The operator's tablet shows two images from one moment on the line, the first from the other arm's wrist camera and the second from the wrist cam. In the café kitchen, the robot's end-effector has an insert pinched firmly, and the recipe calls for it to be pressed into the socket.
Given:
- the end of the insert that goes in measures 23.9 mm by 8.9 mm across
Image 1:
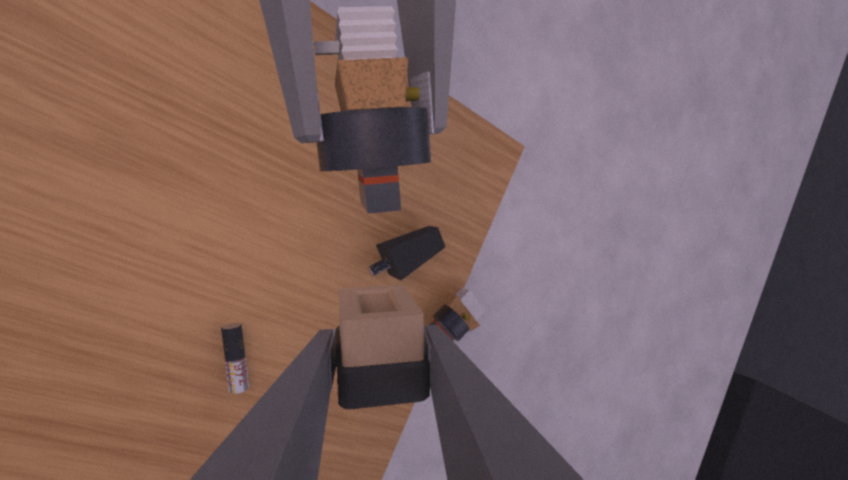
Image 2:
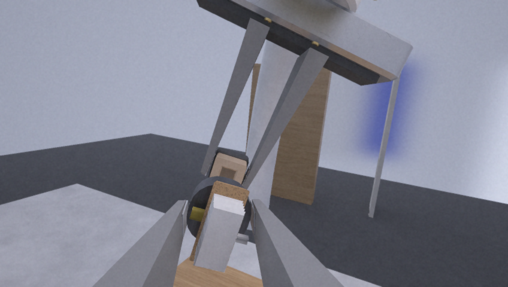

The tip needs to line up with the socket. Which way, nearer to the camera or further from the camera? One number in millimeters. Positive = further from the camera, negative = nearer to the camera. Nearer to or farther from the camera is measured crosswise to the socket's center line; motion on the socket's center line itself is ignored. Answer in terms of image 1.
4

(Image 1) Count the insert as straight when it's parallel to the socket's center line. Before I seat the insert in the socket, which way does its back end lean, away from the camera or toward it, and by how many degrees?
Toward the camera, by 4 degrees.

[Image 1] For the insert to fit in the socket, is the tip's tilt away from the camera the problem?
Yes

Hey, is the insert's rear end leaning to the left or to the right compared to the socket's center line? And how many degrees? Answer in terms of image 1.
4 degrees left

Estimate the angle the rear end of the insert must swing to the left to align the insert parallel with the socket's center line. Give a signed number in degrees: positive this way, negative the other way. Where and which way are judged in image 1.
-4

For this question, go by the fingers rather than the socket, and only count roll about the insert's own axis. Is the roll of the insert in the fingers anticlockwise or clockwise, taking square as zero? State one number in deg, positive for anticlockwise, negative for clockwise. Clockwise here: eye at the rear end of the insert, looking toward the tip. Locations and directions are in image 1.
-17
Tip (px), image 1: (379, 207)
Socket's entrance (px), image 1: (376, 300)
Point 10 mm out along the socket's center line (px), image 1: (375, 267)
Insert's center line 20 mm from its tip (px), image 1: (372, 135)
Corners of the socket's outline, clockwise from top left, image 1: (357, 291), (387, 289), (399, 310), (362, 312)
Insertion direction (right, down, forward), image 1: [0.01, 0.99, 0.13]
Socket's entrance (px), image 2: (223, 186)
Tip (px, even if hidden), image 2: (219, 196)
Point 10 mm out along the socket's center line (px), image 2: (222, 191)
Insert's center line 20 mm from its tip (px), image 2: (219, 211)
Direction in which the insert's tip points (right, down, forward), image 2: [-0.12, -0.17, 0.98]
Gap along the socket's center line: 28 mm
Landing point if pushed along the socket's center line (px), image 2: (223, 180)
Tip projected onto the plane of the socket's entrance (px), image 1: (381, 302)

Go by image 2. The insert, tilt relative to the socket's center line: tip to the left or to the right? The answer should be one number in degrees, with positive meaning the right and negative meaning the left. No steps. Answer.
-5

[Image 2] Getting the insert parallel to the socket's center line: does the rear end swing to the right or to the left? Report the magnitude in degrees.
5 degrees left
